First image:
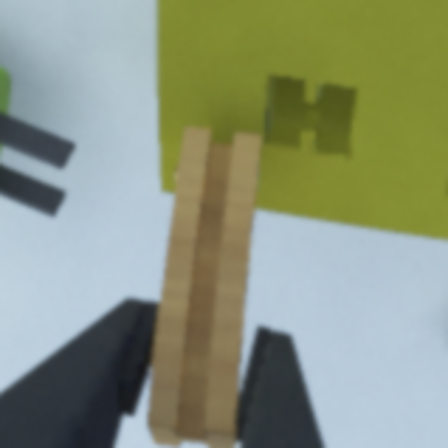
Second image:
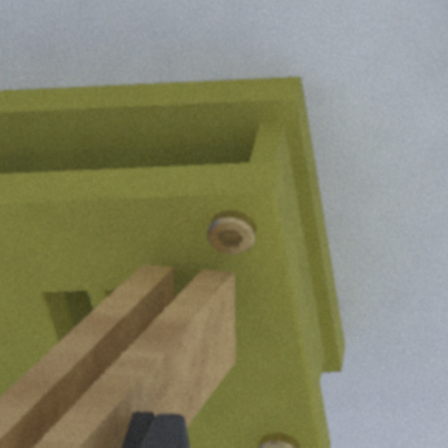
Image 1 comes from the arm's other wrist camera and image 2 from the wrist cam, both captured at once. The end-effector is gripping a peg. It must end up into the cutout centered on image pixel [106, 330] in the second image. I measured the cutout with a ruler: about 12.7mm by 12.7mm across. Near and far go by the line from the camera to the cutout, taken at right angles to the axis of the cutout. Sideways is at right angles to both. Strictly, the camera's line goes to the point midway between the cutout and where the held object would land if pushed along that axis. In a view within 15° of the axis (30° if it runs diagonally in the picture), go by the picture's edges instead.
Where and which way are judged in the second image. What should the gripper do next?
Tilt the peg's back end 14° to the right and 16° further from the camera, pivoting on its tip. Twist it 3° anticlockwise, as seen from its back end. Shift the peg 9 mm to the left and 10 mm further from the camera. Then push it straight in.
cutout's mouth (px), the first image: (309, 117)
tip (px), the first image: (223, 148)
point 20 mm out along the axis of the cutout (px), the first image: (283, 208)
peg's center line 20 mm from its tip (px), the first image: (208, 273)
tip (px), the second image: (190, 312)
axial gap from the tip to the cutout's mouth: 4 mm
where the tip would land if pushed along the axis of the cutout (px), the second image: (196, 291)
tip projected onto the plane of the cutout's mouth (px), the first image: (228, 134)

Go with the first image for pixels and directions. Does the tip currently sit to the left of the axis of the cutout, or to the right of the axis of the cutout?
left

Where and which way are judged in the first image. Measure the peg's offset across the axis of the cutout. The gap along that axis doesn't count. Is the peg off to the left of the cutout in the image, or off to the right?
It's off to the left.
